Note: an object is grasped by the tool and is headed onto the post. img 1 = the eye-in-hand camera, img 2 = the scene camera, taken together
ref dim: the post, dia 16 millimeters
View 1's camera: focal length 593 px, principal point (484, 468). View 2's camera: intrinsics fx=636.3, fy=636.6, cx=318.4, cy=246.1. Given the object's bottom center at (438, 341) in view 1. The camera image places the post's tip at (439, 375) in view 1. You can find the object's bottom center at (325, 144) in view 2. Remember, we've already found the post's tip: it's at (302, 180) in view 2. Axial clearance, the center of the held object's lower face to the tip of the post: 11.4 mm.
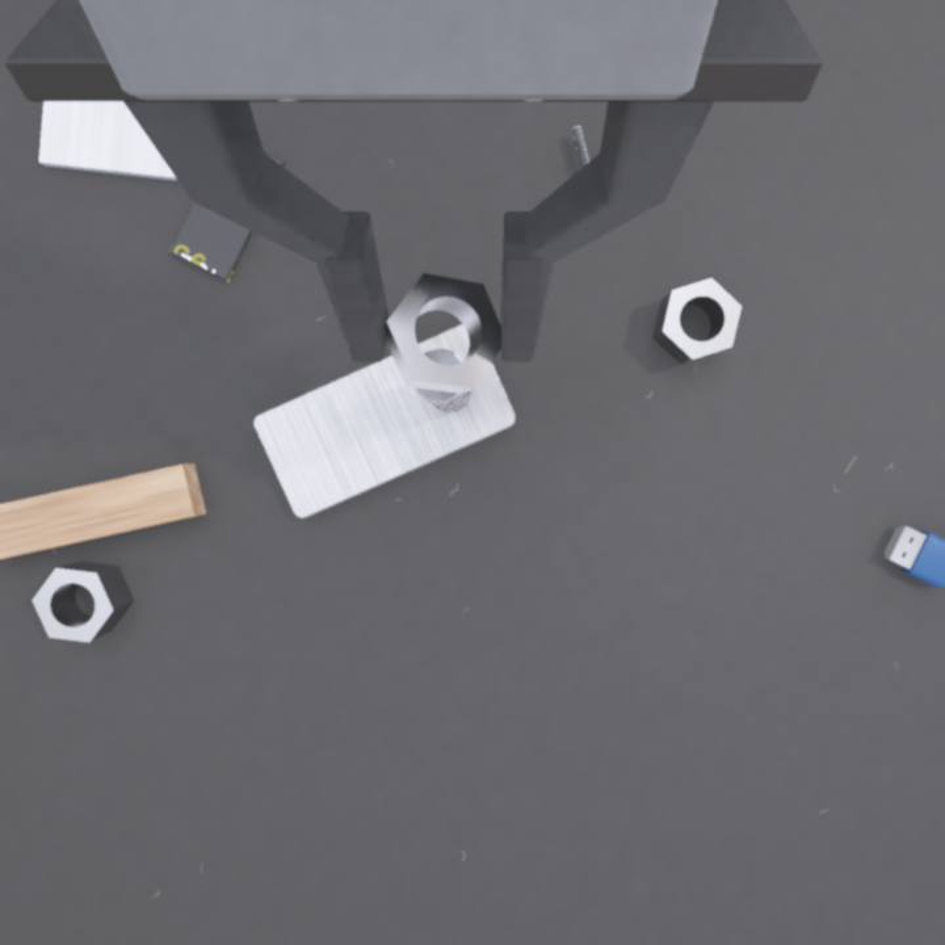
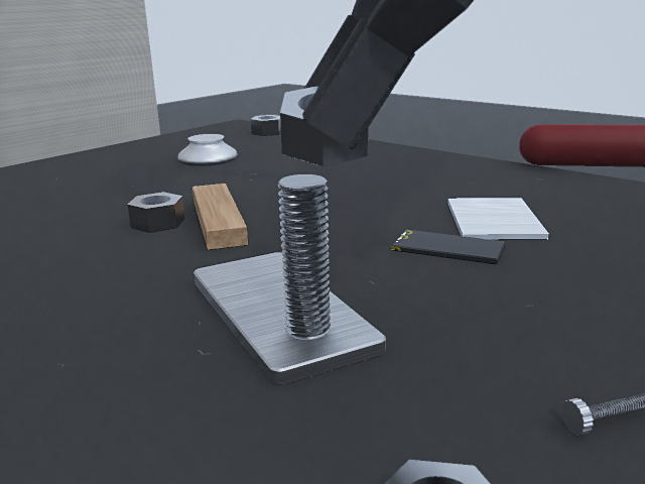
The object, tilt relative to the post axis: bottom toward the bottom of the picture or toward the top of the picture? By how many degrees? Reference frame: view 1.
1° down

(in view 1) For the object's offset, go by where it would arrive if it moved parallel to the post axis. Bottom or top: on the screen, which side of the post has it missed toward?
top

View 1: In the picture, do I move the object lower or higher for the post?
Move it lower in the picture.

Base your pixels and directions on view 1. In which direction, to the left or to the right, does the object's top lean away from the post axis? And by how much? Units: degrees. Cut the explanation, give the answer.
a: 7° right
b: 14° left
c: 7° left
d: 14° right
d

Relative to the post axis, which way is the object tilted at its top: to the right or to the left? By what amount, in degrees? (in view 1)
14° right

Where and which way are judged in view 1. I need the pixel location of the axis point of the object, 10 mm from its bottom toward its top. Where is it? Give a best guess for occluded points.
(445, 334)

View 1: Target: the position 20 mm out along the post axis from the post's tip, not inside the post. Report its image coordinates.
(433, 365)

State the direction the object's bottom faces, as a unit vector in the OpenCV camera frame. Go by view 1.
[-0.25, -0.03, 0.97]

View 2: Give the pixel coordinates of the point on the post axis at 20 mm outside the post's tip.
(300, 116)

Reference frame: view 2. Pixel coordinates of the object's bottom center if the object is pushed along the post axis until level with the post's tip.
(326, 179)

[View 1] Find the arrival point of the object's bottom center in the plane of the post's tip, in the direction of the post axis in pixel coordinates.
(441, 348)

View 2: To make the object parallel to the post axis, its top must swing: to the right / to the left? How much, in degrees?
1° left

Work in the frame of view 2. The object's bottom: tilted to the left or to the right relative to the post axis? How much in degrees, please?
1° left
